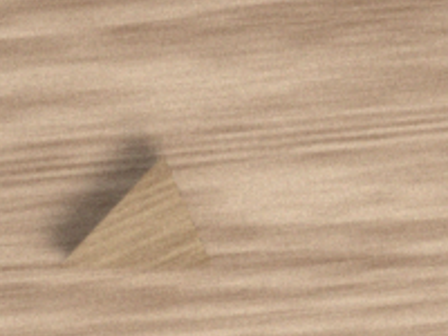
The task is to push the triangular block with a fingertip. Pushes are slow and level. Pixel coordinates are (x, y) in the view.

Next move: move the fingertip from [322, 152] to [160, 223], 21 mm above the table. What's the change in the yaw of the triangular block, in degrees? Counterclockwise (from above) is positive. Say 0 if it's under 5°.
0
